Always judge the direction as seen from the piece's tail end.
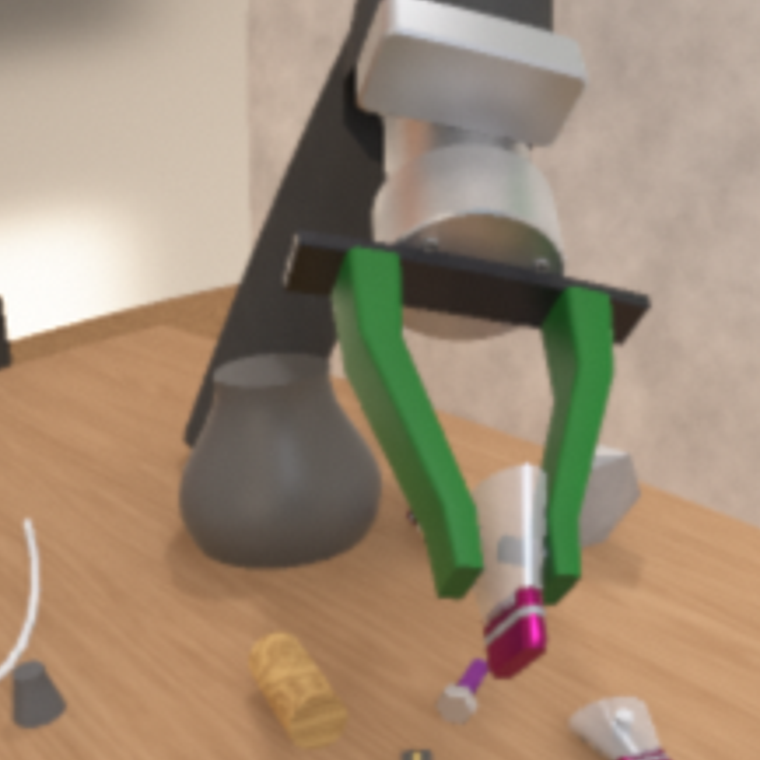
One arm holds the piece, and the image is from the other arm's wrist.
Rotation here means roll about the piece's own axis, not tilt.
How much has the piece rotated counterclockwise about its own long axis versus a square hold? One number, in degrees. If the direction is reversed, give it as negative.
8
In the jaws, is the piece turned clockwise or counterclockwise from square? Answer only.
Counterclockwise
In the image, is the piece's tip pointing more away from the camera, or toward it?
Toward
